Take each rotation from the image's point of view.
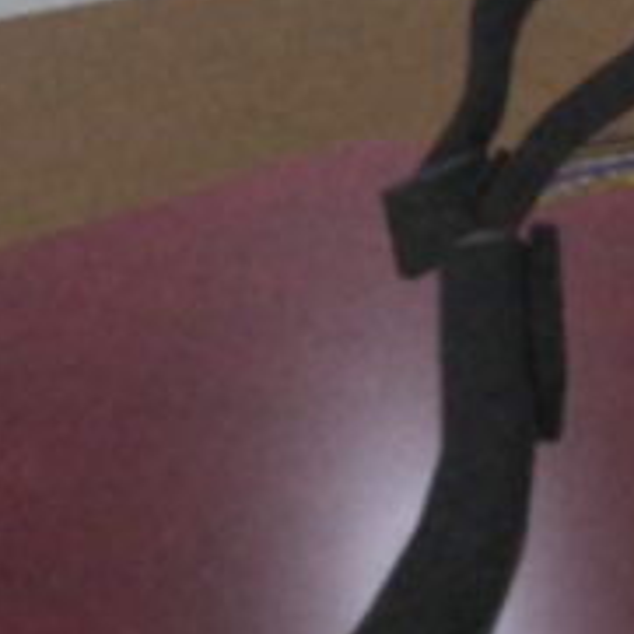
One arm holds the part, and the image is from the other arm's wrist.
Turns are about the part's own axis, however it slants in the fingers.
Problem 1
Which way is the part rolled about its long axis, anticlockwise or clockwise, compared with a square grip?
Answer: anticlockwise
